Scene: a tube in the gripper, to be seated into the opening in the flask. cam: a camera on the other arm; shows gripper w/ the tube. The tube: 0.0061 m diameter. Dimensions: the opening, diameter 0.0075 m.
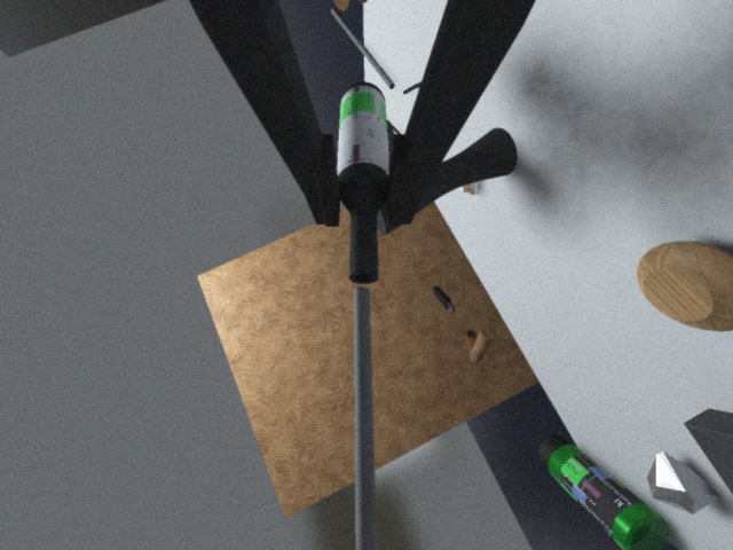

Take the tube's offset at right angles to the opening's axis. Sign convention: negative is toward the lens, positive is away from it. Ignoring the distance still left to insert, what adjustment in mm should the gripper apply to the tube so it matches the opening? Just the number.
2.9

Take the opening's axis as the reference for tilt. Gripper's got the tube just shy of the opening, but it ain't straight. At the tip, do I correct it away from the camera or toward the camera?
Away

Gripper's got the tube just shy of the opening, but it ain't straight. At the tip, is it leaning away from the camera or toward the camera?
Toward

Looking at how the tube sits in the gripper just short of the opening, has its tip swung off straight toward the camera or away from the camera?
Its tip has swung 6° toward the camera.

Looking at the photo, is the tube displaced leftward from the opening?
Yes
